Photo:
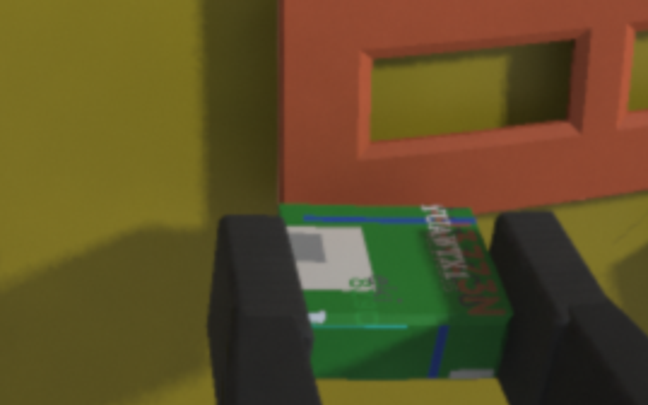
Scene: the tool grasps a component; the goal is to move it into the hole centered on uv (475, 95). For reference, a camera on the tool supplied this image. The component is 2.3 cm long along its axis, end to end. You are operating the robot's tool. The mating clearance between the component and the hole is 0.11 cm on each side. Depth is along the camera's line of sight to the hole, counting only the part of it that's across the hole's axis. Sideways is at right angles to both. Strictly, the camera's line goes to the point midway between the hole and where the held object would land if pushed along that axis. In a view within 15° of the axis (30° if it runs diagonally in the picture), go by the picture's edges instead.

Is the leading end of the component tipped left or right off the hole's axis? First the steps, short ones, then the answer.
Leading end at (369, 233)
20 mm back along its center line: (396, 337)
If it were straight, that would be at (406, 335)
The difference has a component of 10.5 px left
At about 10.0 px/mm, that's 10.5 / 10.0 = 1.0 mm
Its back end leans asin(1.0 / 20) = 3° that way, so its leading end points right
=> Right

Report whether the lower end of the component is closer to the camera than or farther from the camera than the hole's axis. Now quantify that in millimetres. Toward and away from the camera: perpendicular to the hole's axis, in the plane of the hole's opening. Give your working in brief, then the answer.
Leading end at (369, 233), hole at (475, 95)
Gap along the axis ≈ 3.3 mm
Pushed straight in, it lands at (364, 218)
Its miss has a component of 58.7 px farther from the camera
Scale that way ≈ 7.19 px/mm
Offset = 58.7 / 7.19 = 8.2 mm
=> Farther, 8.2 mm

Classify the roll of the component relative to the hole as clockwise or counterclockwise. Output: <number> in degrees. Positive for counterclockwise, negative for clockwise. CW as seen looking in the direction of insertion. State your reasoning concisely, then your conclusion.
Across its leading end, its midline runs from (281, 231) to (455, 234)
Matched to the hole, that would run from (280, 239) to (456, 226)
So it's rolled about 6° clockwise
=> -6

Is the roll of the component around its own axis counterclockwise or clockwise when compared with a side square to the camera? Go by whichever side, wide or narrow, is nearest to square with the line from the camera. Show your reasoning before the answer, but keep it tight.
Across its leading end, its midline runs from (281, 231) to (455, 234)
Square to the camera, that would run from (283, 256) to (455, 208)
So it's rolled about 20° clockwise
=> Clockwise

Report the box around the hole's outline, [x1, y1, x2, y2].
[370, 41, 578, 147]

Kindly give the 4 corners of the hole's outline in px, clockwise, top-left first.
(373, 61), (578, 41), (570, 125), (370, 147)

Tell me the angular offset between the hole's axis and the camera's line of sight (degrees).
31°

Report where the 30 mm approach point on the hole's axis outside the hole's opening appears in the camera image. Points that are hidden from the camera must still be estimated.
(563, 230)

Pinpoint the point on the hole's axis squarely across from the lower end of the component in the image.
(484, 107)
